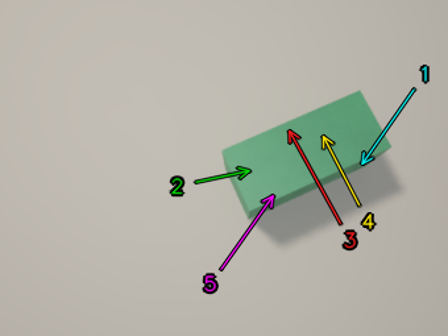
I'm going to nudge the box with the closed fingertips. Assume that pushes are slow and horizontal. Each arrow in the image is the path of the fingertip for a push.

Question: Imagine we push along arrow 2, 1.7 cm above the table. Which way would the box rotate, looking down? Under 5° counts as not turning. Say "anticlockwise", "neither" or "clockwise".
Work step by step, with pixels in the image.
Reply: The push goes from [195, 182] to [249, 170].
In the image, it goes mostly right.
The center of mass is at [300, 159].
The push's line passes through the center of mass.
Pushing right, through the center of mass, slides it with almost no turn.
Answer: neither
